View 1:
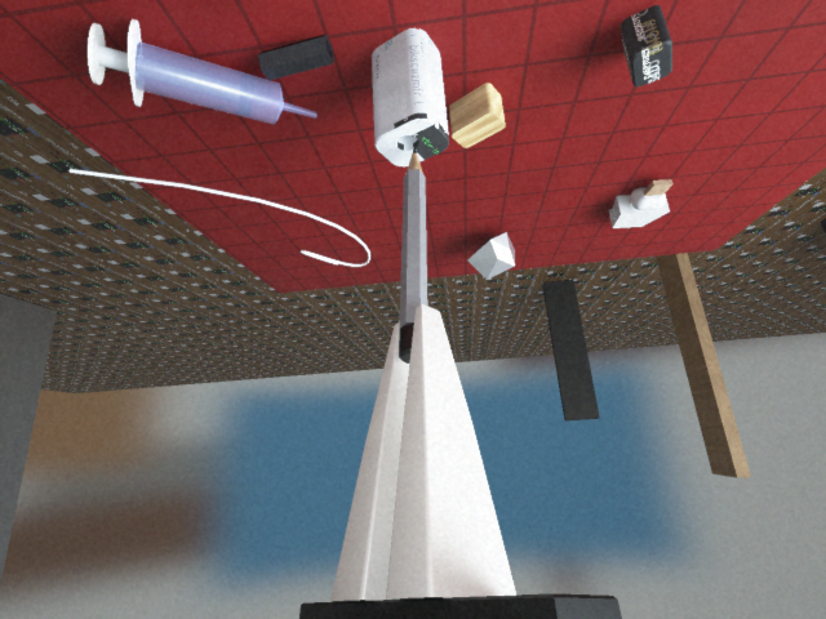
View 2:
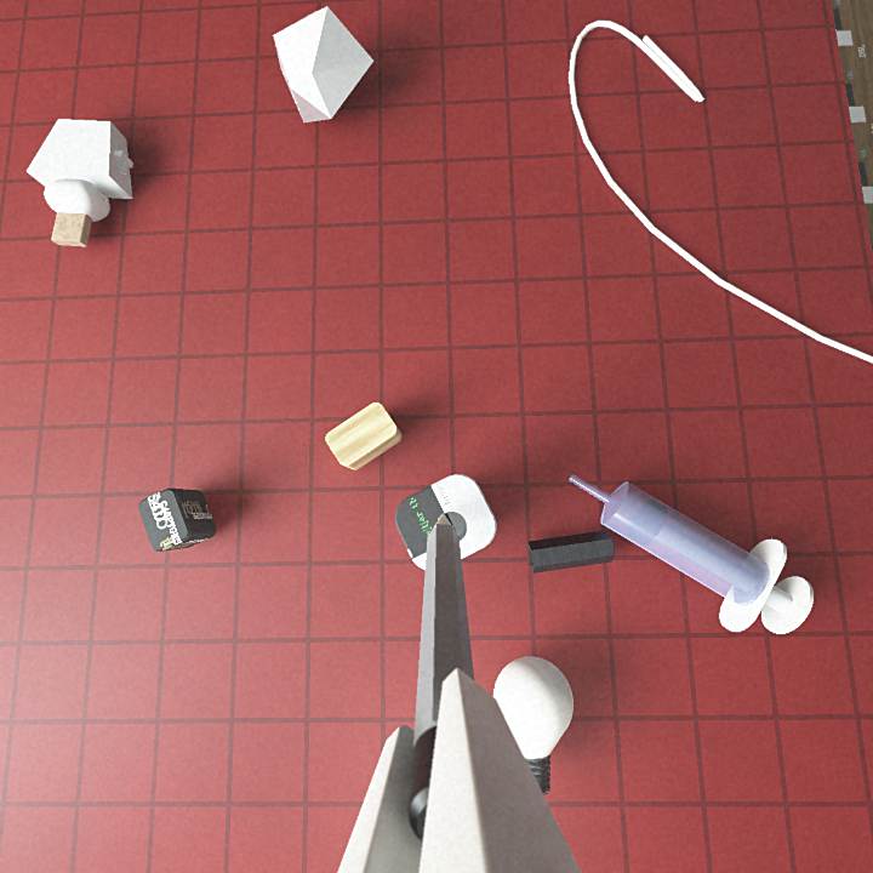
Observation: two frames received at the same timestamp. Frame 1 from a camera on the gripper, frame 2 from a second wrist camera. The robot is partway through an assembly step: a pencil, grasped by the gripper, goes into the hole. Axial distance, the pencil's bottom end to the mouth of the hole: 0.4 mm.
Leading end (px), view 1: [414, 149]
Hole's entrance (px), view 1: [407, 143]
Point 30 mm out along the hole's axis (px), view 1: [411, 199]
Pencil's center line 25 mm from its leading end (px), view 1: [414, 182]
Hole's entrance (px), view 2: [451, 527]
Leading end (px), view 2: [443, 515]
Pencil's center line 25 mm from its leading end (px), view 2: [443, 542]
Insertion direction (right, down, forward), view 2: [0.04, 0.15, 0.99]
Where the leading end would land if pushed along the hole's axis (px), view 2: [443, 515]
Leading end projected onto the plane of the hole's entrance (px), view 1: [414, 148]
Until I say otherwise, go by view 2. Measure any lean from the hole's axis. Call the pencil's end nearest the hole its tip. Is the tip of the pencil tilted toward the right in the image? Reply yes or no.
no
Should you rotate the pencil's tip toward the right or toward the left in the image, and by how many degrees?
Toward the right, 2°
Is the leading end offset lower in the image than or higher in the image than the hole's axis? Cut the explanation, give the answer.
Higher
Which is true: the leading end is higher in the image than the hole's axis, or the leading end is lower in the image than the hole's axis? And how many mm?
4 mm higher
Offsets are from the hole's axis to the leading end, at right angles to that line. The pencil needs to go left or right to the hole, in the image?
Right
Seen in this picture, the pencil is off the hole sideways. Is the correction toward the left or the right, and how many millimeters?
Toward the right, 3 mm
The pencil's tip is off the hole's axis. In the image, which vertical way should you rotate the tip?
Down
